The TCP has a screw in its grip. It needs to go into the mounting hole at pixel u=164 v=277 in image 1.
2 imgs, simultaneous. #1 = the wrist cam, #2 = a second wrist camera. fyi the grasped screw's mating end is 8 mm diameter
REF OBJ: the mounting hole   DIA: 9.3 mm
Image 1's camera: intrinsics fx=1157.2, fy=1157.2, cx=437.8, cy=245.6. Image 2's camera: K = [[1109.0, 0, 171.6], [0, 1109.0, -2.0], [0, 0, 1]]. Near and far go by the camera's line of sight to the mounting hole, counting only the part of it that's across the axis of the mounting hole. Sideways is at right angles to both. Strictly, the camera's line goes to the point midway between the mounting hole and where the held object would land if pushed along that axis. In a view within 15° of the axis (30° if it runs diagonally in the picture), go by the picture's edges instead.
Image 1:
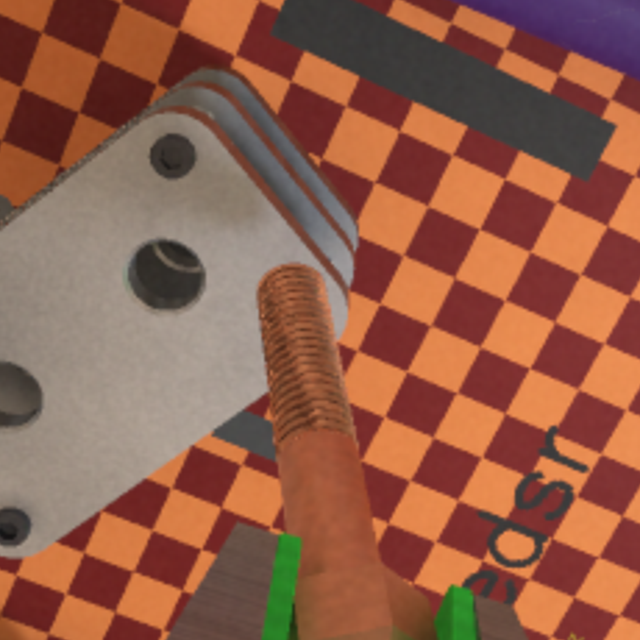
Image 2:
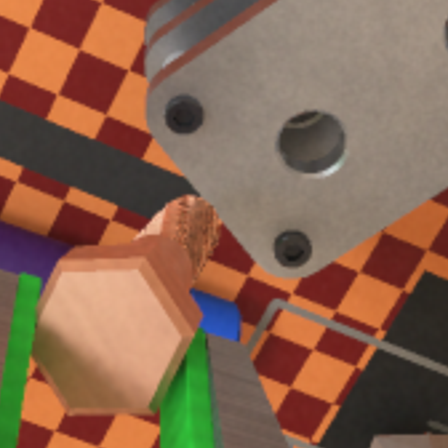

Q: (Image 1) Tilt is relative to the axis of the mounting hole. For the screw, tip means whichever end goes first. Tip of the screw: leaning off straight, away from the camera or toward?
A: Toward

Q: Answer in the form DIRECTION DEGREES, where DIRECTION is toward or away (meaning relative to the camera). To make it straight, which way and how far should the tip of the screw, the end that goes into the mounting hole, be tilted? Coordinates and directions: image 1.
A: away 13

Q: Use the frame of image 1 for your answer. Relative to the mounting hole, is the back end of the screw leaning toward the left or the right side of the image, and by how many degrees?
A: Toward the right side, 17 degrees

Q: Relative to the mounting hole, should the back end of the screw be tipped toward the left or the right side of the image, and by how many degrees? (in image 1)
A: Toward the left side, 17 degrees

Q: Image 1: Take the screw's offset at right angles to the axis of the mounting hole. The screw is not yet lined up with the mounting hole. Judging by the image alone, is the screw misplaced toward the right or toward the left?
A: Toward the right

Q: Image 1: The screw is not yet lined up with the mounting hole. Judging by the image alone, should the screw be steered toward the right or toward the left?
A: Toward the left

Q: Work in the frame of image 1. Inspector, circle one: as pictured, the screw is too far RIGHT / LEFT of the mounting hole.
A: Right

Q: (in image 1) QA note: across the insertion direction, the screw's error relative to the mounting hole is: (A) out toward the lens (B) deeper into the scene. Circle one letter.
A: A
